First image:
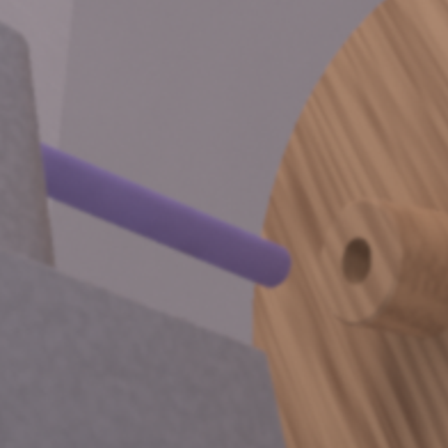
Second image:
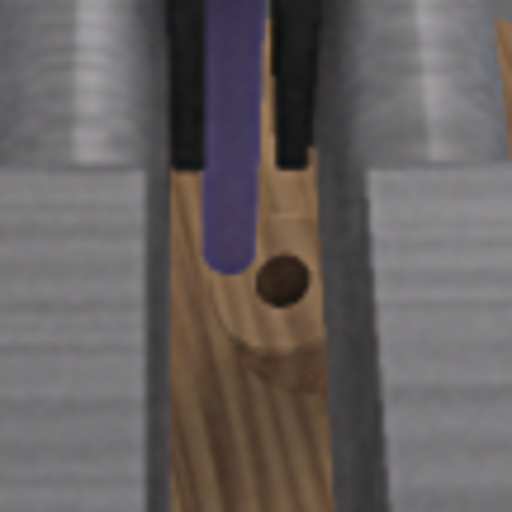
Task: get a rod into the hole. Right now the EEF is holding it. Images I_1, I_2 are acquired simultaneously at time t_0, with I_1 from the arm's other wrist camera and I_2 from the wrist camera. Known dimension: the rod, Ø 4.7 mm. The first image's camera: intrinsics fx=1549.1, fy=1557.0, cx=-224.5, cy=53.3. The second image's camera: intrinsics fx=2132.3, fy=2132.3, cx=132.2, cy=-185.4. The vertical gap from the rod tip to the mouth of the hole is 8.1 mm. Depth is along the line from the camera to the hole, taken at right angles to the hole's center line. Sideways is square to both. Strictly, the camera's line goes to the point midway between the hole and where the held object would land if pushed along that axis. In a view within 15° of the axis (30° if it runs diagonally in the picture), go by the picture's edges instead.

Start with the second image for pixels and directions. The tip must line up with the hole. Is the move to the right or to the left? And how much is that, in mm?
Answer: 2.8 mm right
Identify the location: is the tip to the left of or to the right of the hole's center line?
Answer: left
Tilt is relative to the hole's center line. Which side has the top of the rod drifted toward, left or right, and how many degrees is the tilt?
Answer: Right, 15°
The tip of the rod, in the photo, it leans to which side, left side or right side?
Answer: left
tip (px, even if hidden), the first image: (277, 268)
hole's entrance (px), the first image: (356, 261)
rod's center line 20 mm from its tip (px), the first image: (139, 210)
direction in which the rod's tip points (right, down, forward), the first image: [0.83, 0.35, 0.43]
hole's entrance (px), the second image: (282, 280)
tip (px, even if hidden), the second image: (228, 253)
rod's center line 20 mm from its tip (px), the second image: (231, 136)
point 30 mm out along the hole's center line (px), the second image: (185, 118)
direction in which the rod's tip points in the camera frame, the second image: [0.03, 0.62, 0.78]
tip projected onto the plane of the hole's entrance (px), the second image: (253, 293)
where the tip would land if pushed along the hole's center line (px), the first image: (343, 280)
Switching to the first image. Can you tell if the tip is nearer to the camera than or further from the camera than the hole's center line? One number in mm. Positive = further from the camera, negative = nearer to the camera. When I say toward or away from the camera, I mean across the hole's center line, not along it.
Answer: 1.7
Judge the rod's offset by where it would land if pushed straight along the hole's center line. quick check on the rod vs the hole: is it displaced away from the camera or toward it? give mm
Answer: away from the camera, 1.7 mm
